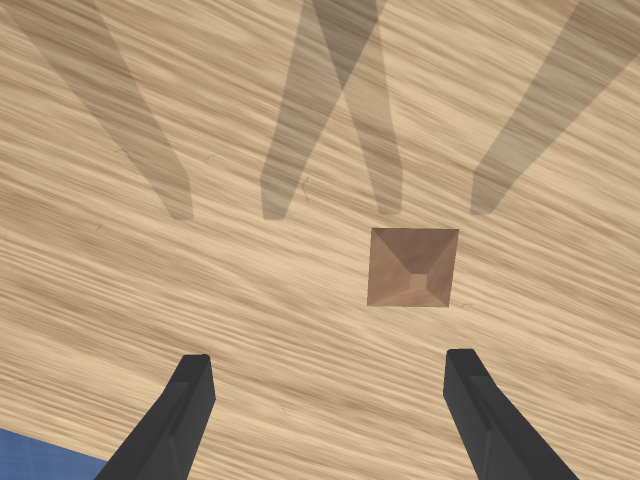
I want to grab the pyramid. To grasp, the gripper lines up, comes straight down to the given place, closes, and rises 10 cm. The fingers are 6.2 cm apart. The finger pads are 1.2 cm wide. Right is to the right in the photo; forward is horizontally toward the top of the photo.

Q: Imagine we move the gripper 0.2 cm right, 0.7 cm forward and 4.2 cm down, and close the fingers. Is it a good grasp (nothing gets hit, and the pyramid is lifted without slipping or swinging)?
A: No

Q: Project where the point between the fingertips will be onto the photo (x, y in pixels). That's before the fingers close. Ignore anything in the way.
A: [331, 283]

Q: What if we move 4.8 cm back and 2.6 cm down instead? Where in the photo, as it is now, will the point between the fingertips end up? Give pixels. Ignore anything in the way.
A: [326, 438]

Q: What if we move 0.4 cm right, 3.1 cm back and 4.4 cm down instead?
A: [336, 367]

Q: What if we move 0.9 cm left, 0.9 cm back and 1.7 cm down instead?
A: [298, 362]

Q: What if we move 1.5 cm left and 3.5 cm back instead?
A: [278, 472]

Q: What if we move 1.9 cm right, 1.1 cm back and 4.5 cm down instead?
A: [374, 322]

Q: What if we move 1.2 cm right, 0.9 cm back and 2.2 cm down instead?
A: [364, 355]
